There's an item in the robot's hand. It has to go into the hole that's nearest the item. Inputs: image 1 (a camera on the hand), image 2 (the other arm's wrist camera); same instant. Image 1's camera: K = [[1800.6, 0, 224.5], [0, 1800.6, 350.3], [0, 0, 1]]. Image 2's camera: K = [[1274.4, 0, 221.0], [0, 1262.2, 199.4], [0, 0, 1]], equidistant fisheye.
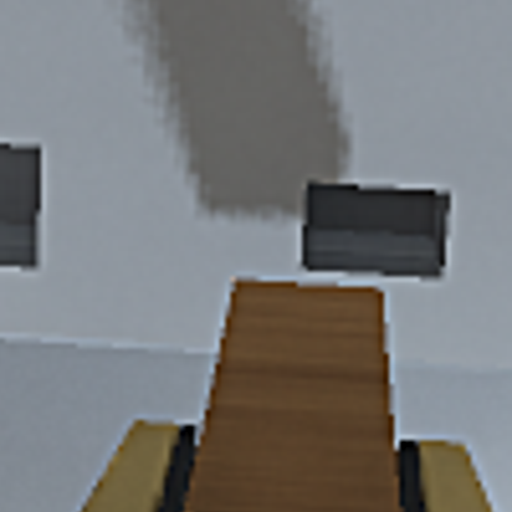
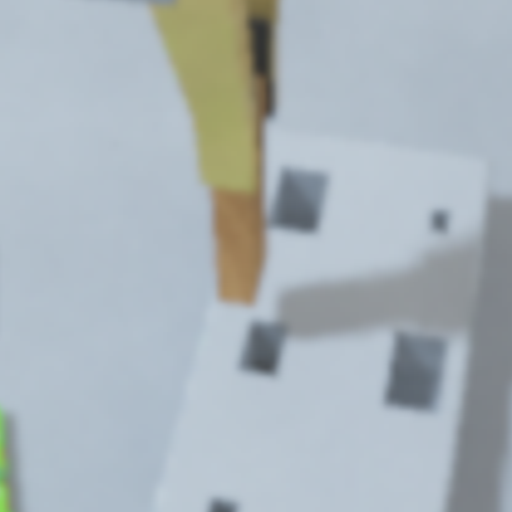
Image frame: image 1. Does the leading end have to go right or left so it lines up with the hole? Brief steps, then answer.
Leading end at (305, 326), hole at (375, 231)
Gap along the axis ≈ 19.3 mm
Pushed straight in, it lands at (308, 281)
Its miss has a component of 65.6 px left
Scale that way ≈ 8.37 px/mm
Offset = 65.6 / 8.37 = 7.8 mm
Answer: right
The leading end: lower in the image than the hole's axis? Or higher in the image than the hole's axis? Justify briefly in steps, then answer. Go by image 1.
Leading end at (305, 326), hole at (375, 231)
Gap along the axis ≈ 19.3 mm
Pushed straight in, it lands at (308, 281)
Its miss has a component of 51.0 px down in the image
Scale that way ≈ 8.11 px/mm
Offset = 51.0 / 8.11 = 6.3 mm
Answer: lower
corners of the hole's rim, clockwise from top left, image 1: (306, 182), (451, 191), (442, 279), (300, 269)
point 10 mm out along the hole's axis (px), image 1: (376, 251)
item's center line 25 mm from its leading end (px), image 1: (300, 399)
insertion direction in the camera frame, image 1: [0.06, -0.30, 0.95]
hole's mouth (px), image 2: (263, 347)
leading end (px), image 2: (242, 279)
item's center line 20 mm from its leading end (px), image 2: (240, 233)
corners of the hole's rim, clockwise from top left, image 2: (250, 318), (289, 324), (276, 377), (237, 370)
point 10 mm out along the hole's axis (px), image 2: (263, 327)
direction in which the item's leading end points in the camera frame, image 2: [0.04, 0.63, 0.77]
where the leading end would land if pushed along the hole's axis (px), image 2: (244, 321)
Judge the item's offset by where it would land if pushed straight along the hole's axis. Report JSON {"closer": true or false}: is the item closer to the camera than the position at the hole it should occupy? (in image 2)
{"closer": false}
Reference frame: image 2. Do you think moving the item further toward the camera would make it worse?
No
